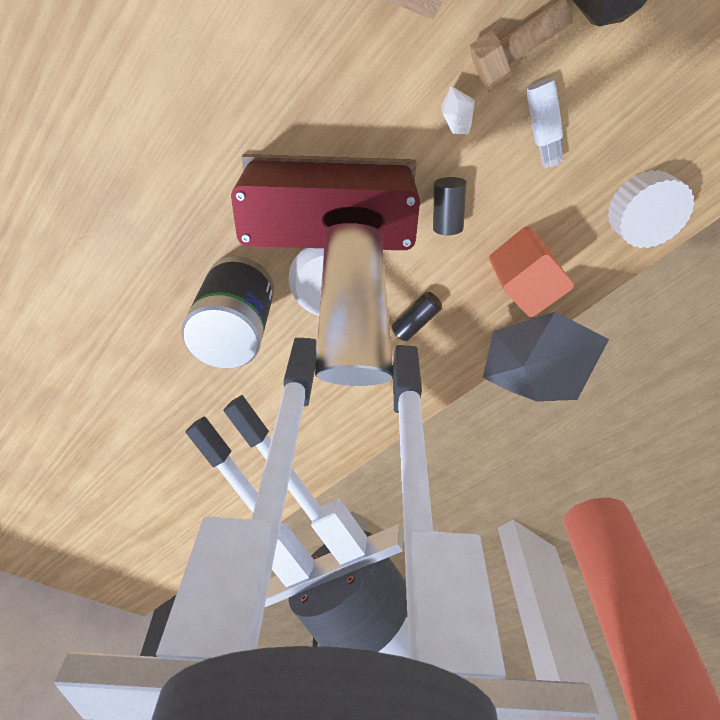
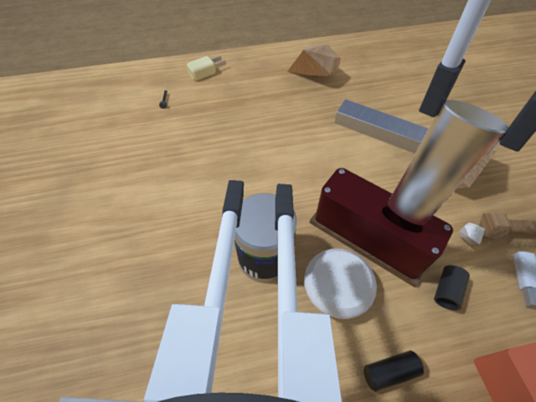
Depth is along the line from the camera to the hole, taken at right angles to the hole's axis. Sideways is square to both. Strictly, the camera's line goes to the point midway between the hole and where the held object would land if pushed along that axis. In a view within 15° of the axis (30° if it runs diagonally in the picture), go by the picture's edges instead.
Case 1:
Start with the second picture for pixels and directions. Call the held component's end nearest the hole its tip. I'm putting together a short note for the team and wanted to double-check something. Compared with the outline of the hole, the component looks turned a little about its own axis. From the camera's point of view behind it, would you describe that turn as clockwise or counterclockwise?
Clockwise
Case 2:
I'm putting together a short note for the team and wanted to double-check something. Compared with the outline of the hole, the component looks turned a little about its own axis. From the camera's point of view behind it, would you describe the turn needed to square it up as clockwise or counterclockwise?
Counterclockwise
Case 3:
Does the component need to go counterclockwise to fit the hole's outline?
Yes
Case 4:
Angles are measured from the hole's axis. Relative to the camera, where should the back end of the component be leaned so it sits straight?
Away from the camera
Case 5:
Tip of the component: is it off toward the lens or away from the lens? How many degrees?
Away from the lens, 7°
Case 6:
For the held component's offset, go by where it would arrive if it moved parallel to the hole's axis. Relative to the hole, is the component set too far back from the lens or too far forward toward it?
Too far forward toward the lens, 2 mm.
